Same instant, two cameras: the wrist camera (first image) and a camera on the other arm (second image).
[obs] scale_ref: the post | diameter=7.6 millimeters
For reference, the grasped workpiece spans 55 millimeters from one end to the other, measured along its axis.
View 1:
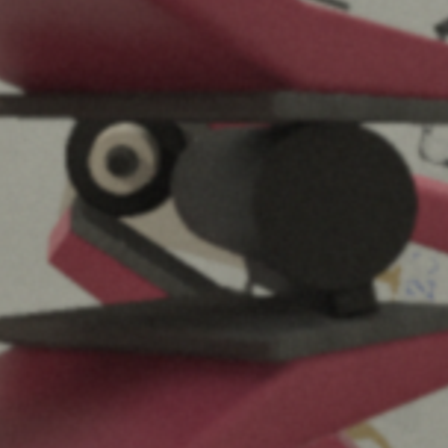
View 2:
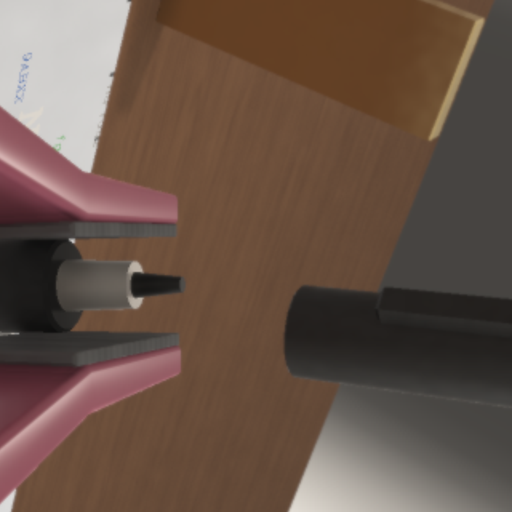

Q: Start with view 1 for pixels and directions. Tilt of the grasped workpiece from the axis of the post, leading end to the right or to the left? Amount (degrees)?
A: 7° left
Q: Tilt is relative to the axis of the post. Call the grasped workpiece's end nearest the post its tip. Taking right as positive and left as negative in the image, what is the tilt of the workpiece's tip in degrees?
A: -7°
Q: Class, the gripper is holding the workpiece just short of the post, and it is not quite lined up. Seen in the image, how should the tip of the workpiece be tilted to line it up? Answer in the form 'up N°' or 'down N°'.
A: up 2°
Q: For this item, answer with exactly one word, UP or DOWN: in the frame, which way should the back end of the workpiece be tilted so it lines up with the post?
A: DOWN
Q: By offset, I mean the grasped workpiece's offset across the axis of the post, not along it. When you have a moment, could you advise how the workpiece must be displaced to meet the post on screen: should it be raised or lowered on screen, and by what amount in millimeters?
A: Raised, 1 mm
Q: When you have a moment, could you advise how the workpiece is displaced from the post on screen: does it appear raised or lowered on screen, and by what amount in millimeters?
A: Lowered, 1 mm
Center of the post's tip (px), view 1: (118, 165)
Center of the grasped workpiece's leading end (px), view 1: (231, 187)
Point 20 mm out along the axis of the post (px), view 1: (108, 175)
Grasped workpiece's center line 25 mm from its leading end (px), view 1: (270, 194)
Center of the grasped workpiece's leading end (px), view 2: (298, 330)
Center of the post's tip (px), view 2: (182, 284)
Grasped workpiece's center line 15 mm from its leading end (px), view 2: (419, 345)
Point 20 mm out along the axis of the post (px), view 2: (322, 283)
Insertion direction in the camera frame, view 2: [-0.93, 0.02, 0.38]
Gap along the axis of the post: 19 mm
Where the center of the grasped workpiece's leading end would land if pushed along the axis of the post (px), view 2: (156, 329)
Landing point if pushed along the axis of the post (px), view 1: (229, 176)
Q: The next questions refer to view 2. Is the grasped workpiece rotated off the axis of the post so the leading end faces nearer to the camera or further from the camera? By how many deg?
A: 4° further
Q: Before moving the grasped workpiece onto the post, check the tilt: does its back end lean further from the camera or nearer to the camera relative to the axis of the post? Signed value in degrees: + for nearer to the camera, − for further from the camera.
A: 4
